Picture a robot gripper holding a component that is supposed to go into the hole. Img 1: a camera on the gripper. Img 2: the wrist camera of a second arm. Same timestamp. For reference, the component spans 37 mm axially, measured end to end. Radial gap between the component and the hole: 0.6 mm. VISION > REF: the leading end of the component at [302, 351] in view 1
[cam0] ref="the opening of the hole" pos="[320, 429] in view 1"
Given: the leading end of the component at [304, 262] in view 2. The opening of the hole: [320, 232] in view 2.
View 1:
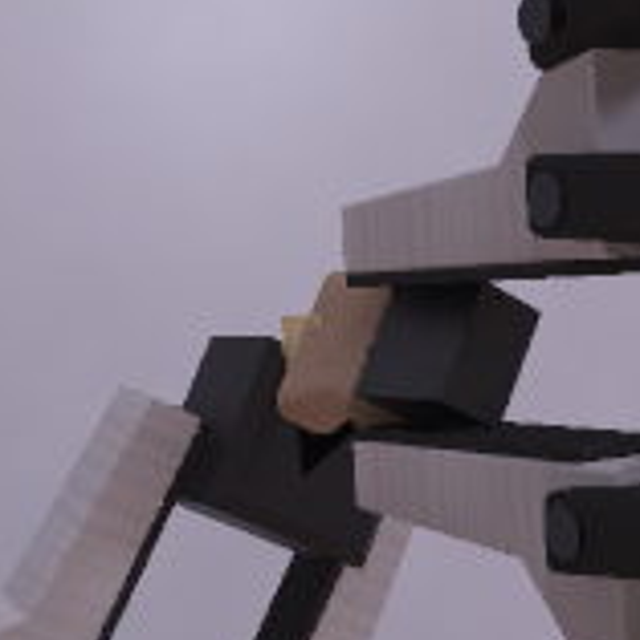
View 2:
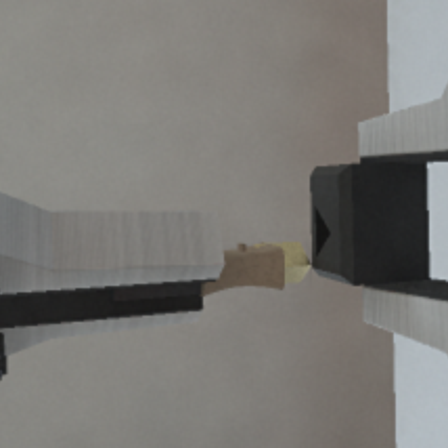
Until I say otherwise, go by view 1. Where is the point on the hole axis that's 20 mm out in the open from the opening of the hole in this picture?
[413, 439]

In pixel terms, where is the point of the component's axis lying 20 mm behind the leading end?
[394, 353]

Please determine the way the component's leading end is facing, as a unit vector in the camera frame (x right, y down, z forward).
[-0.57, 0.04, 0.82]

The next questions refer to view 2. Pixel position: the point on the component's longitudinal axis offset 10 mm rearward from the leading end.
[256, 266]

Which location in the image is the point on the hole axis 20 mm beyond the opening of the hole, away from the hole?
[219, 237]

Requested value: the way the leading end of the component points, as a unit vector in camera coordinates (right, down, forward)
[0.90, -0.02, 0.44]

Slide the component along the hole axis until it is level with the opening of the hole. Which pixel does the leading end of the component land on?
[310, 262]

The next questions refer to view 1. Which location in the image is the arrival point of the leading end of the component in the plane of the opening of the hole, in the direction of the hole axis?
[296, 351]

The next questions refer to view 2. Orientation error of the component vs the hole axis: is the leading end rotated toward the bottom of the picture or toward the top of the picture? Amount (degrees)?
0.0°

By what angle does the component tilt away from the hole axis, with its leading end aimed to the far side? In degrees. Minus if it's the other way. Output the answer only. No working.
0.0

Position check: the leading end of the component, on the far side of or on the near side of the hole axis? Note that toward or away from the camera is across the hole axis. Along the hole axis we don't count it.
Far side

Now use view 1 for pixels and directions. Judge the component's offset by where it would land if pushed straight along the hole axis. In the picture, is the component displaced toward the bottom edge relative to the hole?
No

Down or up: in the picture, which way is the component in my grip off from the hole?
up
